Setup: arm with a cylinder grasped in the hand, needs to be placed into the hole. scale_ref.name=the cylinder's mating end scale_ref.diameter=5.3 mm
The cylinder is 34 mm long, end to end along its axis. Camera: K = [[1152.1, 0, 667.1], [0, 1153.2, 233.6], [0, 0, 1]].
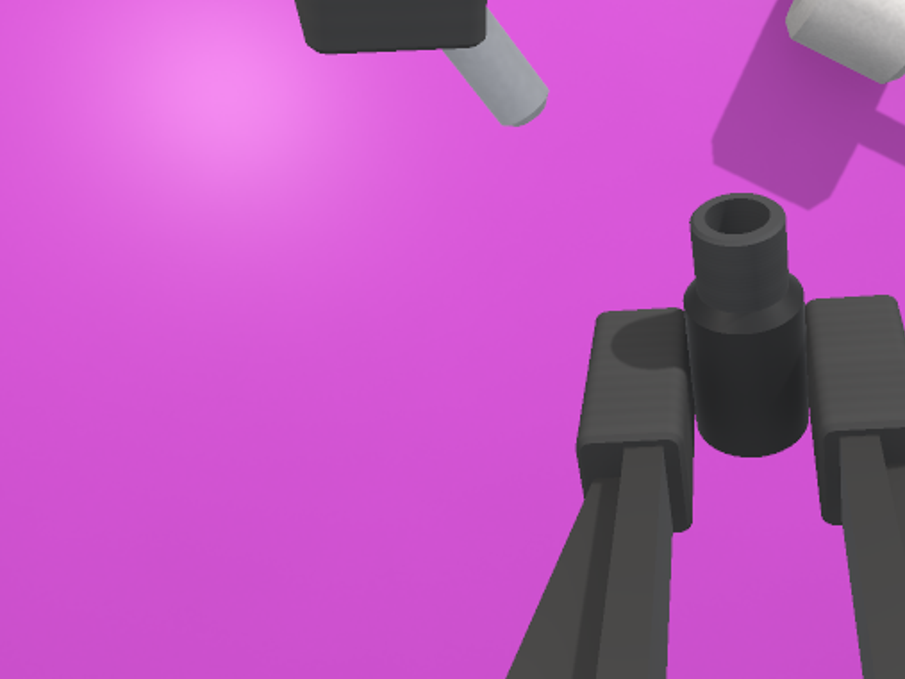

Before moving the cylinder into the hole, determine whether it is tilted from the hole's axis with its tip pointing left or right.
Right
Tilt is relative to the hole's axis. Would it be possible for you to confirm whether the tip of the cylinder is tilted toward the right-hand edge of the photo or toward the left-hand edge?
It is tilted toward the right-hand edge.
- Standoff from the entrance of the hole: 1.58 cm
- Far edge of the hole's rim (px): [732, 198]
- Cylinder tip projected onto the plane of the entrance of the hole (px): [556, 258]
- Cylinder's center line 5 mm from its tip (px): [496, 70]
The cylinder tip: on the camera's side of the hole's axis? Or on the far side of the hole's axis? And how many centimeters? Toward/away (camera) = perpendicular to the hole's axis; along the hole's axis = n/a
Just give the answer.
Camera's side, 0.34 cm
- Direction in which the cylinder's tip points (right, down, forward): [0.52, 0.70, 0.49]
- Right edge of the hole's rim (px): [769, 211]
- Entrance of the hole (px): [737, 215]
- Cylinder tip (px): [529, 113]
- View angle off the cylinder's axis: 69°
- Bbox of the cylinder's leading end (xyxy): [513, 100, 546, 126]
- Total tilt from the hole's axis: 26°
